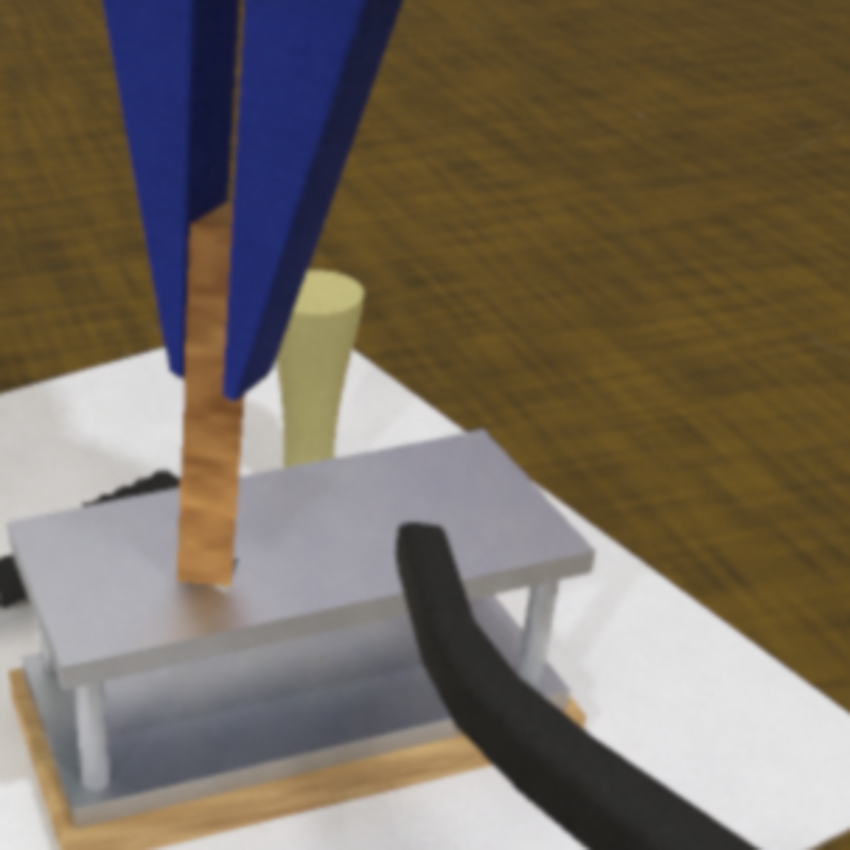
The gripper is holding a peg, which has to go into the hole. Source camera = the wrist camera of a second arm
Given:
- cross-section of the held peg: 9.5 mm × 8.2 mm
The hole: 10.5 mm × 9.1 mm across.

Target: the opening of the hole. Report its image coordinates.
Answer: [216, 573]

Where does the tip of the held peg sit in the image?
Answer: [205, 573]

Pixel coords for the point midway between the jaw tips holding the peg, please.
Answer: [220, 377]

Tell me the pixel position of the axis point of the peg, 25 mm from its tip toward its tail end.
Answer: [211, 456]

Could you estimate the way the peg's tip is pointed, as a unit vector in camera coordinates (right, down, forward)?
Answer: [-0.02, 0.79, 0.61]

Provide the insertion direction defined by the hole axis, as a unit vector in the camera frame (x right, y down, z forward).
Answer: [0.03, 0.82, 0.57]

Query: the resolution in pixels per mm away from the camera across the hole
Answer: 3.5

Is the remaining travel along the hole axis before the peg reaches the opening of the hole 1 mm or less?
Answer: yes

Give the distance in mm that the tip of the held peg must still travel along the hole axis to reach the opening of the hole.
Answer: 1 mm

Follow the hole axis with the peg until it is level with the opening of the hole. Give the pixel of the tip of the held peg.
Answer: [205, 576]

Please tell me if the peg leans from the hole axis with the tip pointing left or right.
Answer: left

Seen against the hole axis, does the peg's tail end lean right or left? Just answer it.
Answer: right

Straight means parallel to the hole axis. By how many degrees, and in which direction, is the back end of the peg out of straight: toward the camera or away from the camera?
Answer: 3°, toward the camera

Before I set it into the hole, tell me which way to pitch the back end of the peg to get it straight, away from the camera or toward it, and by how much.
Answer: Away from the camera by 3°

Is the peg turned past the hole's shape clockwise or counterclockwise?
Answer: counterclockwise

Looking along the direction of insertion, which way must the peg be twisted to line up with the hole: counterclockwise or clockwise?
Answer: clockwise
